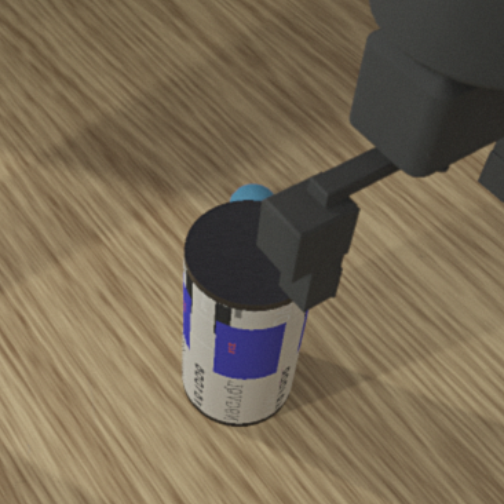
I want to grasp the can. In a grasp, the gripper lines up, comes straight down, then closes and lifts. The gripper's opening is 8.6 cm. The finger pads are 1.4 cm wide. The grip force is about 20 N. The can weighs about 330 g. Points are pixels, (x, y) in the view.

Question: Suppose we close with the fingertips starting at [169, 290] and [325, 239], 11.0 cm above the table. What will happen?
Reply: It's held firmly, and lifts cleanly.
